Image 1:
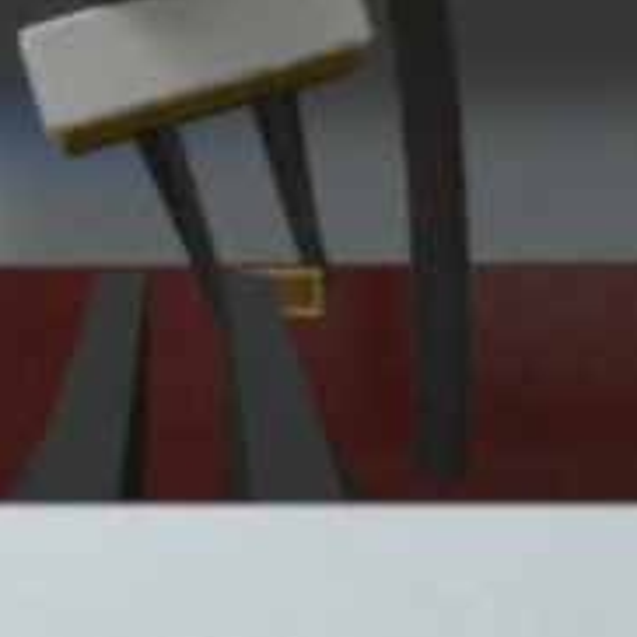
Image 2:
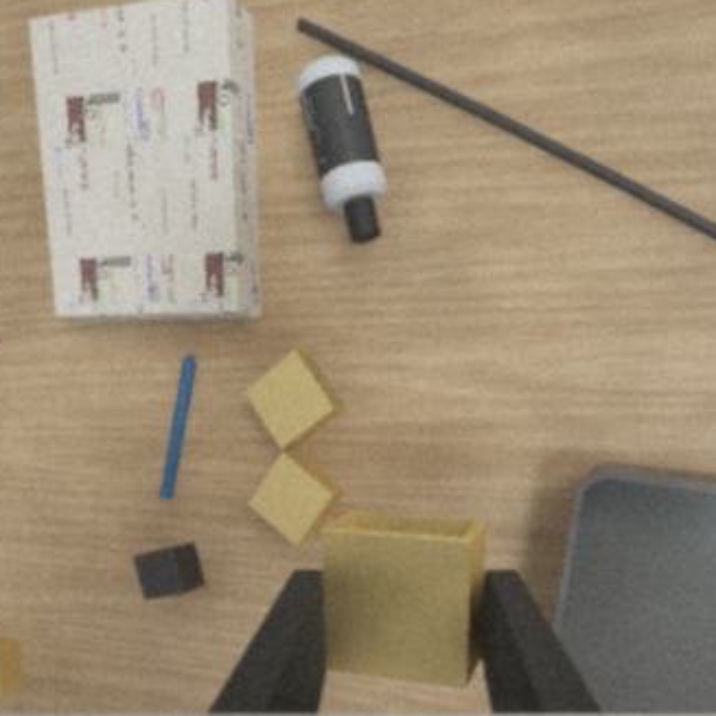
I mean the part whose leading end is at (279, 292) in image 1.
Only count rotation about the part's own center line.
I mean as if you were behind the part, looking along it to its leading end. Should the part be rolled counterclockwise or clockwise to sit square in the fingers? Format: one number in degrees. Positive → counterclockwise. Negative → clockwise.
-16.7
